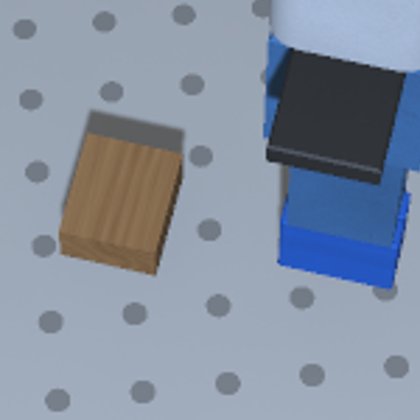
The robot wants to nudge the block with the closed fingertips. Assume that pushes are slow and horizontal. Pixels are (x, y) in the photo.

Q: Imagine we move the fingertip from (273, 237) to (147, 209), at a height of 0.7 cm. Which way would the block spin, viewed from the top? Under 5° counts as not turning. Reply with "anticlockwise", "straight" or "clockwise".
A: straight
